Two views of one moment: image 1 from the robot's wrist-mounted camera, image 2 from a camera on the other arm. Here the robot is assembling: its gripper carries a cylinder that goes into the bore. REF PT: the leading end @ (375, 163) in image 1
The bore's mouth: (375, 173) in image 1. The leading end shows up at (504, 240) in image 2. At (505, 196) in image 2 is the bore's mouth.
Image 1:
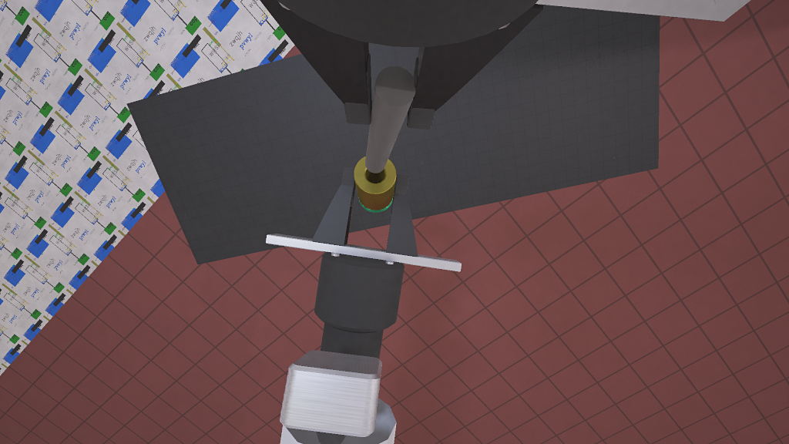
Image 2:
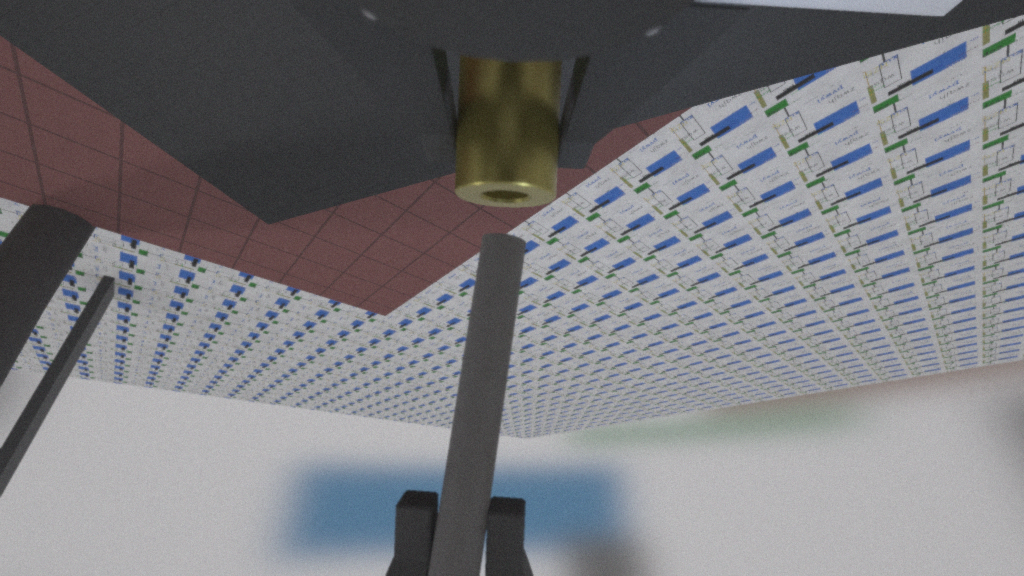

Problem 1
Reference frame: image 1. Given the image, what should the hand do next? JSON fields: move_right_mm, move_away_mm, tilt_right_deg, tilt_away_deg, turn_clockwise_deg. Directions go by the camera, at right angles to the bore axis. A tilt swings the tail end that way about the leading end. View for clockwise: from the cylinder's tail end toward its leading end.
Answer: {"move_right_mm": -0.2, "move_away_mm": -1.8, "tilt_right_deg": -4, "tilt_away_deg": 11, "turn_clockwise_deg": 0}

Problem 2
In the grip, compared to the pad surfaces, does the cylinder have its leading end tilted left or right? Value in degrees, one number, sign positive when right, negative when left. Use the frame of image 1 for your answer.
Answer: -5
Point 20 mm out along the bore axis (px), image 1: (374, 159)
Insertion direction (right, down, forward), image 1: [-0.05, 0.22, 0.97]
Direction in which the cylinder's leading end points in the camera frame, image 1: [-0.13, 0.04, 0.99]
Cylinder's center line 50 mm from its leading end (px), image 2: (475, 432)
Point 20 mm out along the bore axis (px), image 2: (502, 272)
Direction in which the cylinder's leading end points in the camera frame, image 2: [0.14, -0.98, 0.16]
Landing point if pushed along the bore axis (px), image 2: (505, 198)
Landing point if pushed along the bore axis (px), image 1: (375, 170)
